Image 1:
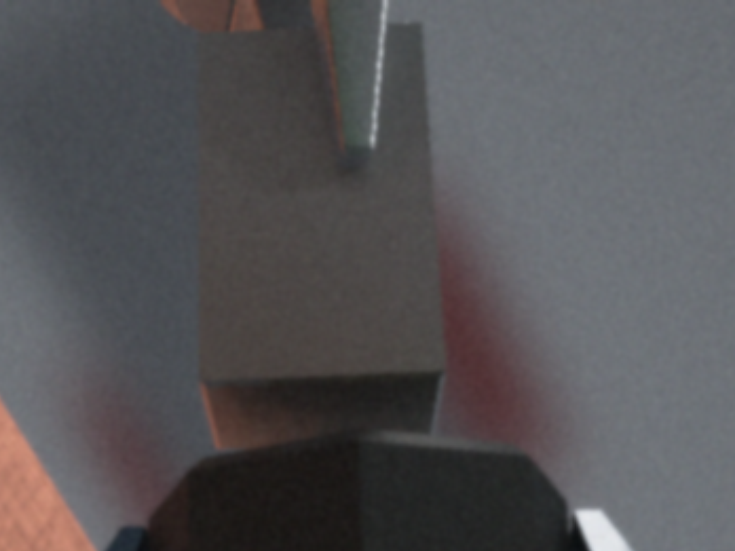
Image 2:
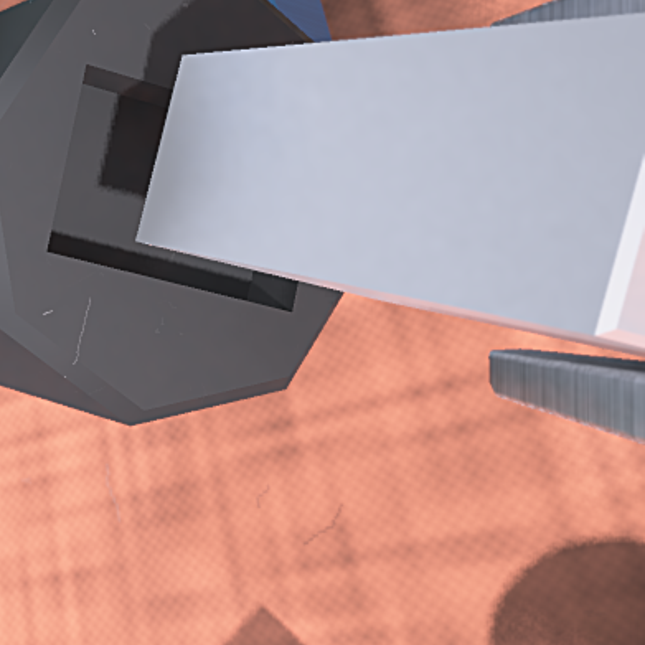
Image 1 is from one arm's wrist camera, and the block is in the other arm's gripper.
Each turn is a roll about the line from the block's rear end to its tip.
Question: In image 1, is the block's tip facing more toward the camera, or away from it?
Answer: Toward
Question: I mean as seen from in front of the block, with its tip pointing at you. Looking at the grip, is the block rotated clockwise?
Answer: No
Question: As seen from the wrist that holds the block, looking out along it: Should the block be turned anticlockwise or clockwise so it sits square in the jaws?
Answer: Anticlockwise
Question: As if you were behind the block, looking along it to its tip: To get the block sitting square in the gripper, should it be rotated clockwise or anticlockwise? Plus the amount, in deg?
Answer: Anticlockwise, 14°
